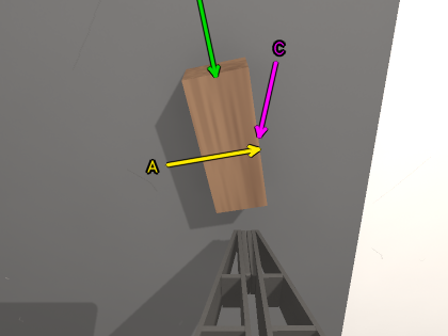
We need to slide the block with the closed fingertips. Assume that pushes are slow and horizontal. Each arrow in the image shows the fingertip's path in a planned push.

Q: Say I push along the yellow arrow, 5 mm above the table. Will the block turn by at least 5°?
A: Yes.
